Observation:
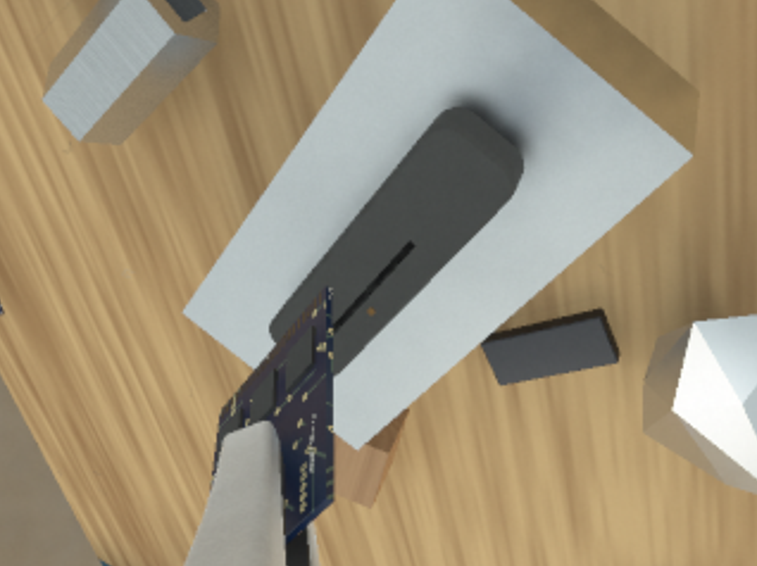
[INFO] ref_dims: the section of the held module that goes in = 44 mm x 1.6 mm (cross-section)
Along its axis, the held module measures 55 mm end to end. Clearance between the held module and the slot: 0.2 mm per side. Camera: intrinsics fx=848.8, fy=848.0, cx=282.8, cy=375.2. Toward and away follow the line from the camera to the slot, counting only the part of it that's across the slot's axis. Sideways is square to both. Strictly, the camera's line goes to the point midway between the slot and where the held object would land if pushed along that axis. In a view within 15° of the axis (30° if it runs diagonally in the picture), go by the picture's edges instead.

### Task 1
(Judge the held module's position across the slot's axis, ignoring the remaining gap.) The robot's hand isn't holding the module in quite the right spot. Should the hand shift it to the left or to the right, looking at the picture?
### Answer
It should shift it to the right.

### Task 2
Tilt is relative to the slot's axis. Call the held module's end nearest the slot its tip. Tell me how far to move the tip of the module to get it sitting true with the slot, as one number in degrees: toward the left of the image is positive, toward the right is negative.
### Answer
-21°

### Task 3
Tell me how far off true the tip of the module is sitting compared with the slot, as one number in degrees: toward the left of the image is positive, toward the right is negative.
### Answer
21°

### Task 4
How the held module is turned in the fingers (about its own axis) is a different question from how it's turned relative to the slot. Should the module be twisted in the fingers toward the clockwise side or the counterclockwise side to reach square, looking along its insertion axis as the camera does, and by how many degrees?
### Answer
the clockwise side, 33 degrees

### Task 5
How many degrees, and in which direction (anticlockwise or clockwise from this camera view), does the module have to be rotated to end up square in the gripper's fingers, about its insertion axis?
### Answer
33°, clockwise
